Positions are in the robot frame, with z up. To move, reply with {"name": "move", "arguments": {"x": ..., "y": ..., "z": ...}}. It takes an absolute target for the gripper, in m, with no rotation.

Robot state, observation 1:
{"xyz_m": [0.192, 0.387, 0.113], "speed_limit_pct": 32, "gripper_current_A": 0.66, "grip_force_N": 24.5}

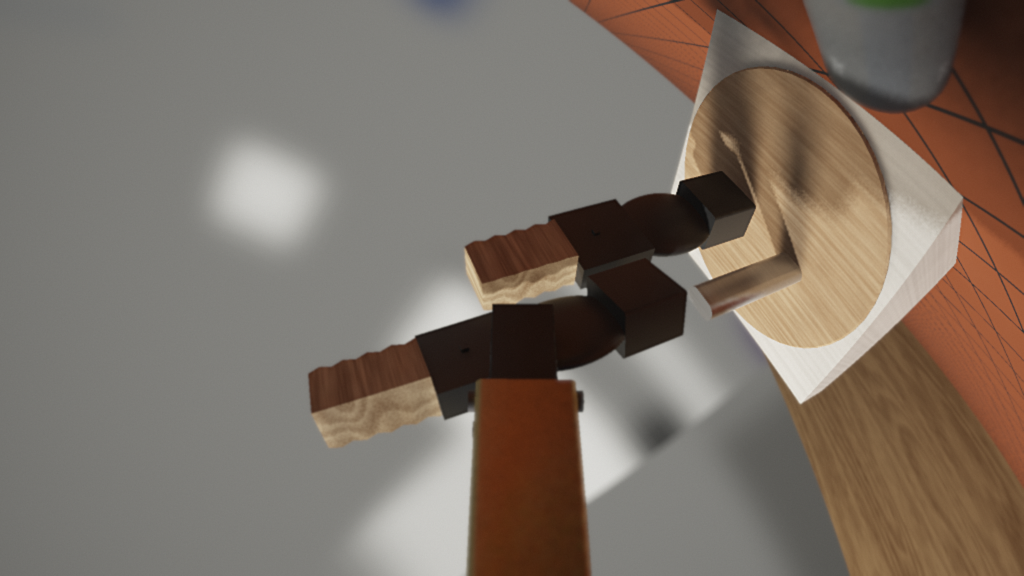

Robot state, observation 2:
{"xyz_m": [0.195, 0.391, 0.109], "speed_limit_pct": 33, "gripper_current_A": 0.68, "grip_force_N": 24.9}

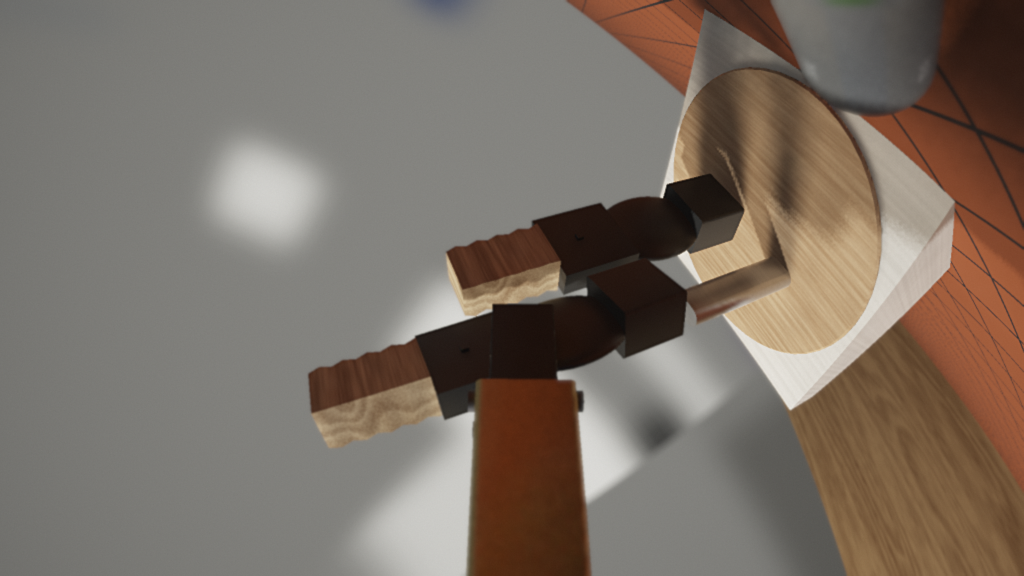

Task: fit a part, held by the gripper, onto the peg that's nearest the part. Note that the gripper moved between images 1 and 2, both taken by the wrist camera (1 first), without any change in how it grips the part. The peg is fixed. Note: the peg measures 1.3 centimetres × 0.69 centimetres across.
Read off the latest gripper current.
0.68 A
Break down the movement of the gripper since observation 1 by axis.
[0.003, 0.004, -0.004]
